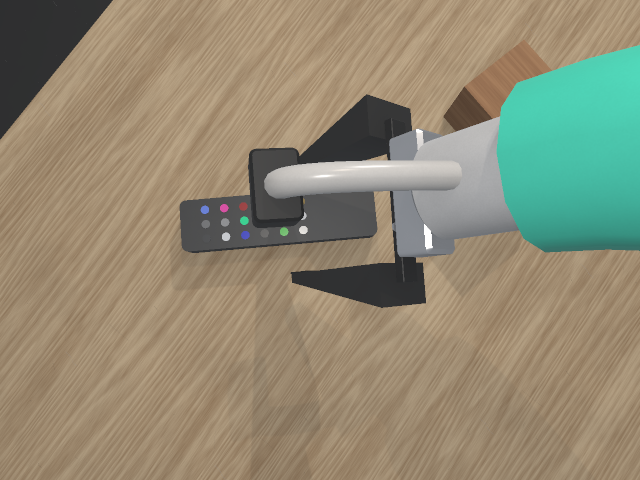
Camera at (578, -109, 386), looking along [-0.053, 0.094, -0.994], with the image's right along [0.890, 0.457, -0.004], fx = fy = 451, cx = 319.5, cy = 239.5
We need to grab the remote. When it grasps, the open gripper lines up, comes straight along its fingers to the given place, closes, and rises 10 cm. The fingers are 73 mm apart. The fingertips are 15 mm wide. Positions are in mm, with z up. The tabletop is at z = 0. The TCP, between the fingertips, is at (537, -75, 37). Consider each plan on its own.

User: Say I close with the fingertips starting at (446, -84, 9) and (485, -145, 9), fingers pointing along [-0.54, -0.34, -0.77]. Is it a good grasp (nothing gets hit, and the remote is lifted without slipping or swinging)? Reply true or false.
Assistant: true

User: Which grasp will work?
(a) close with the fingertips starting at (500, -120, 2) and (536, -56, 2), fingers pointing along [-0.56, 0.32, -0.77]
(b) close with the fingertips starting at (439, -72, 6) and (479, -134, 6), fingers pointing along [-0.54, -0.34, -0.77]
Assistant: (b)
